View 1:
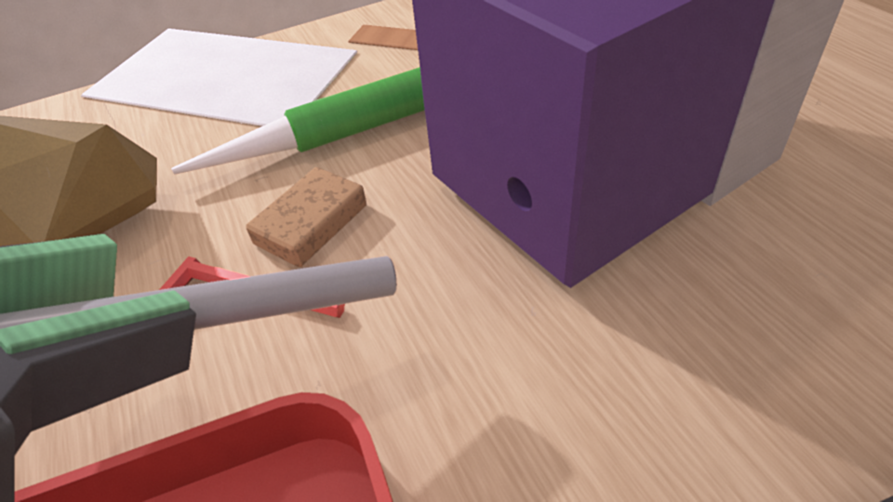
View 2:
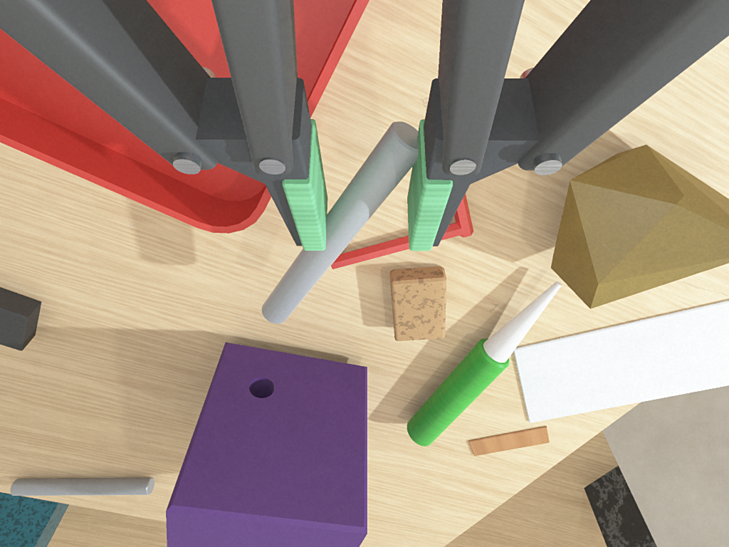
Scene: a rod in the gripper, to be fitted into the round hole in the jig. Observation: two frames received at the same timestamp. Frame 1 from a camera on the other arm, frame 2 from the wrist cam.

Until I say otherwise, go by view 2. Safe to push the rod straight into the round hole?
Not yet. Swing the rod's back end 15° to the left and 13° further from the camera, pivoting on its leading end. Move the rod 0.5 mm to the right and 2.0 mm nearer to the camera. Then guide it straight in.
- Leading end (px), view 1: (391, 275)
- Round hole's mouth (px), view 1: (519, 194)
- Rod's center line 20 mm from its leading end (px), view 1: (307, 289)
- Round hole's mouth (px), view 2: (261, 387)
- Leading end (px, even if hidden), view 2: (274, 312)
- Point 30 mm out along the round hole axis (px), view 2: (271, 336)
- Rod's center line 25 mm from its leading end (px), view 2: (303, 274)
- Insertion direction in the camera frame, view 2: [-0.26, 0.77, 0.58]
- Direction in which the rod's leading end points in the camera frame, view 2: [-0.50, 0.54, 0.67]
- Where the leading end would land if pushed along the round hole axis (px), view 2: (261, 383)
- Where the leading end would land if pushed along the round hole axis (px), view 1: (520, 200)
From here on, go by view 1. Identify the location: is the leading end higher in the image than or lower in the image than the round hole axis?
Lower
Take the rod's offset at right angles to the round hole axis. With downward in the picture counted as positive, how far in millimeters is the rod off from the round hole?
+1.7 mm
